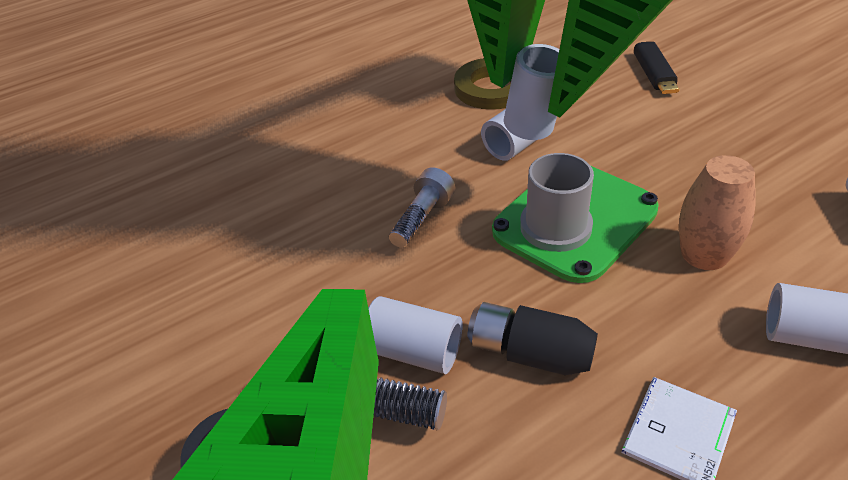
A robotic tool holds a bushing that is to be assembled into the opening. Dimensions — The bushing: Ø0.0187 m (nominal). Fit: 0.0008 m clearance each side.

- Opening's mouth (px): (560, 171)
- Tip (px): (528, 122)
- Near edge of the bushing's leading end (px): (526, 139)
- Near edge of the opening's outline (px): (560, 190)
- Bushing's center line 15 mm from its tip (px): (536, 90)
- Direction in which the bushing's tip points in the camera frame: [-0.07, 0.63, 0.77]
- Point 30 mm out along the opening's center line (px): (567, 99)
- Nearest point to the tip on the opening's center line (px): (562, 158)
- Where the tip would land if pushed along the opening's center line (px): (528, 135)
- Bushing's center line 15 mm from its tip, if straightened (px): (530, 87)
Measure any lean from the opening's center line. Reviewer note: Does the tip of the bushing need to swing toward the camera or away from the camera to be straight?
The tip needs to swing 5° toward the camera.
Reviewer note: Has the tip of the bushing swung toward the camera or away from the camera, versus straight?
The tip has swung 5° away from the camera.
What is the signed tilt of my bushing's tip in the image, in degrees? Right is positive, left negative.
-8°
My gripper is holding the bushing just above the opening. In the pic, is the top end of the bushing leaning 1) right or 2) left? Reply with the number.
1
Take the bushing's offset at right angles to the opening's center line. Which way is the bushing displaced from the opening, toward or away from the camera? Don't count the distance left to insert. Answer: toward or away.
away
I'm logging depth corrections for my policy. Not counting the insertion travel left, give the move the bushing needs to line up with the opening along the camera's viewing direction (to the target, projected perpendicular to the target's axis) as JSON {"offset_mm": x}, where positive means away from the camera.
{"offset_mm": -20.4}
